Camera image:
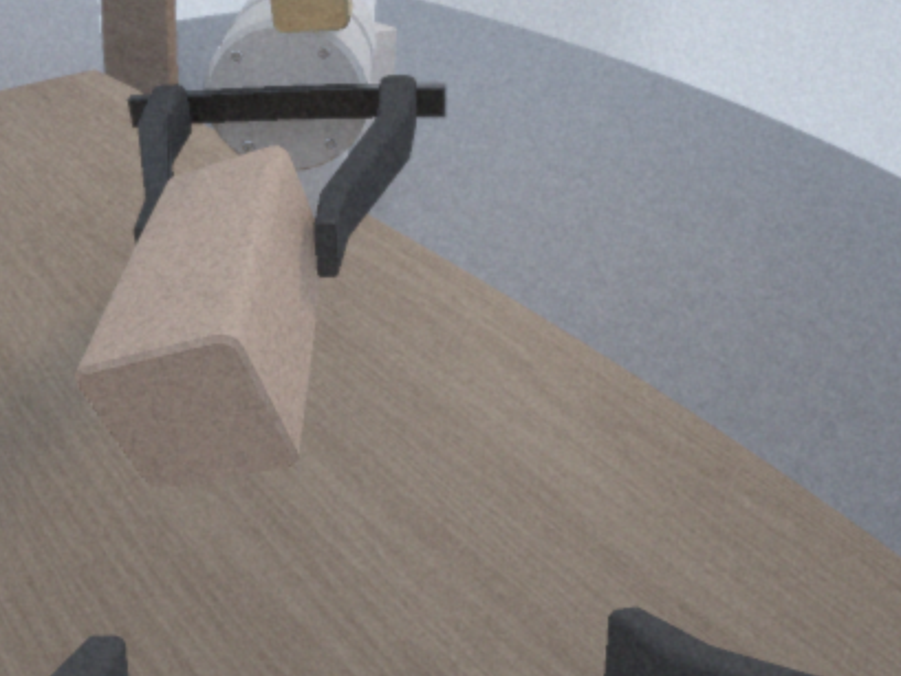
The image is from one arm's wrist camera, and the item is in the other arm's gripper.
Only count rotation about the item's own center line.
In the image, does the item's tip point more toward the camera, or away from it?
toward
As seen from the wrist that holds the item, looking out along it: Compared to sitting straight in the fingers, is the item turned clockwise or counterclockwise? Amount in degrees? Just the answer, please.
clockwise, 16°
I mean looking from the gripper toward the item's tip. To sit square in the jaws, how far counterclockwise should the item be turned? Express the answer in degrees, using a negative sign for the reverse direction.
+16
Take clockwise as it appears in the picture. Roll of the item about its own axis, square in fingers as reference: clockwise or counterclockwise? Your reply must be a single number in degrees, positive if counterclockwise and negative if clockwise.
+16
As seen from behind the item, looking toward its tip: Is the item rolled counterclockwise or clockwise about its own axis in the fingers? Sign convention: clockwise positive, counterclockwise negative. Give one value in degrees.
+16
